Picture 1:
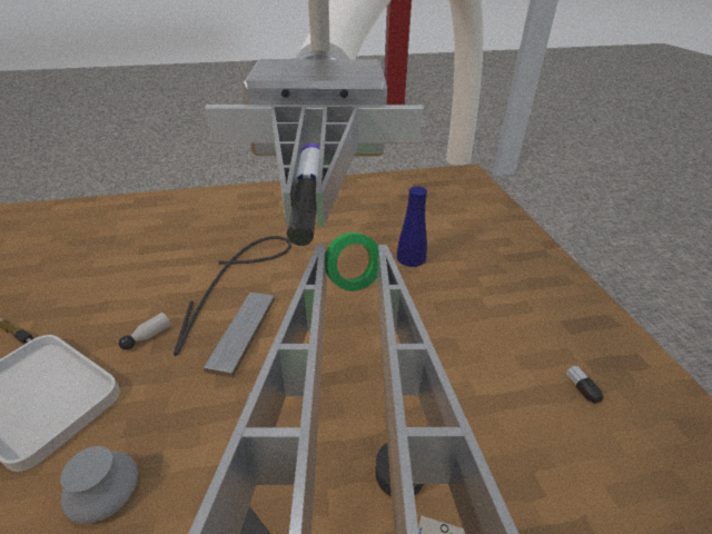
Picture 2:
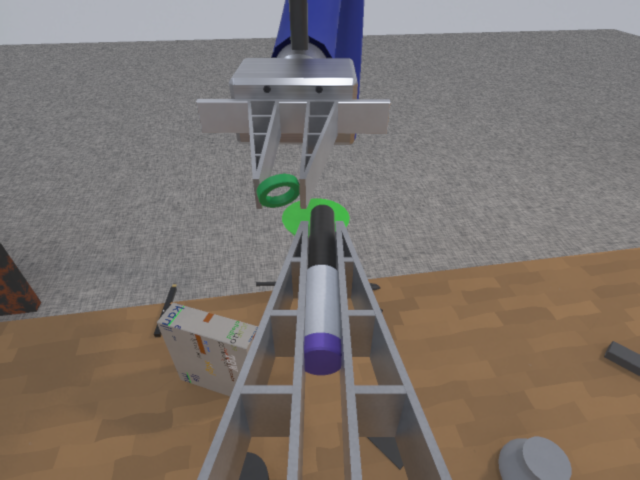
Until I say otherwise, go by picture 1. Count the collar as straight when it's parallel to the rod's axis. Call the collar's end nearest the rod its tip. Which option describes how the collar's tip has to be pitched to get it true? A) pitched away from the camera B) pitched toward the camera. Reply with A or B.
B
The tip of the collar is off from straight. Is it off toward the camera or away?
away
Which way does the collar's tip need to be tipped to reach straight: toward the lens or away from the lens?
Toward the lens, by 27.4°.
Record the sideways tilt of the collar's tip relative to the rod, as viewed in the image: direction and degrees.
Left, 16.6°
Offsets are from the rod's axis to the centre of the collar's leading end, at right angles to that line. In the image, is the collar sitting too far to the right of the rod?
Yes
